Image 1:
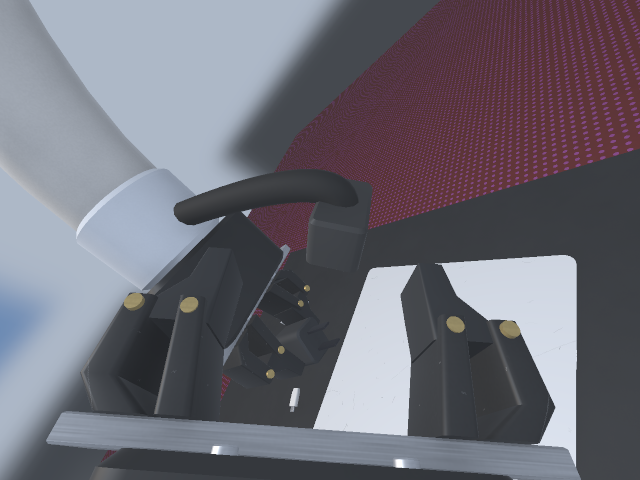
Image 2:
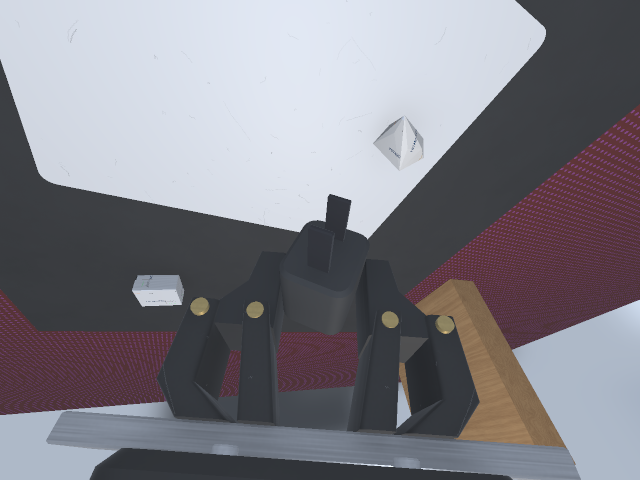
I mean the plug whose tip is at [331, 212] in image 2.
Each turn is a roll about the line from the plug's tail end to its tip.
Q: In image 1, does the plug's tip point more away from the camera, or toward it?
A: toward
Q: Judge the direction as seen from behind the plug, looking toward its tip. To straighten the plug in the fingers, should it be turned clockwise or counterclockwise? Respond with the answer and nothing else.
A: clockwise
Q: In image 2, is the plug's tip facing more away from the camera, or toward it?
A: toward
